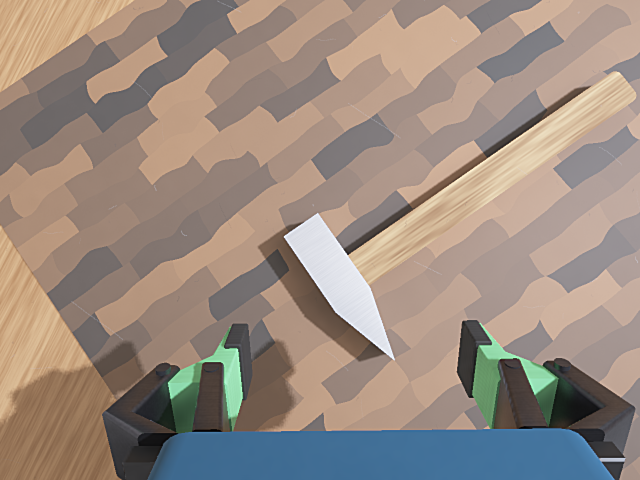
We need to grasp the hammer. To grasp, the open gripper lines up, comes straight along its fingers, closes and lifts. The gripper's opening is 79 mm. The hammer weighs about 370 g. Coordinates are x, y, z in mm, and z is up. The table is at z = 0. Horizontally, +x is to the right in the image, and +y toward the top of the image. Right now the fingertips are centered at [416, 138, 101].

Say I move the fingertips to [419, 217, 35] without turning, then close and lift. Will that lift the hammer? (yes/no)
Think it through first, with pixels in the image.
Open fingertips: [280, 185] and [423, 182]
Their height above the table: 35 mm
Way in: clear.
Between the pads: nothing. They close 16 mm to the side of it.
Answer: no

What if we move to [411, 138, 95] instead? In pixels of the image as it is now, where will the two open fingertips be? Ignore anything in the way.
[242, 347] and [442, 344]

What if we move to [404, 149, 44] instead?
[248, 308] and [400, 306]

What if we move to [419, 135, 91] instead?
[264, 353] and [461, 350]

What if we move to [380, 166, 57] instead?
[196, 276] and [356, 274]

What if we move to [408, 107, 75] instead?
[242, 410] and [423, 408]

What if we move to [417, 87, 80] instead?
[260, 465] and [449, 463]

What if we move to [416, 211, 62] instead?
[267, 184] and [429, 181]

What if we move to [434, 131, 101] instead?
[300, 366] and [509, 364]
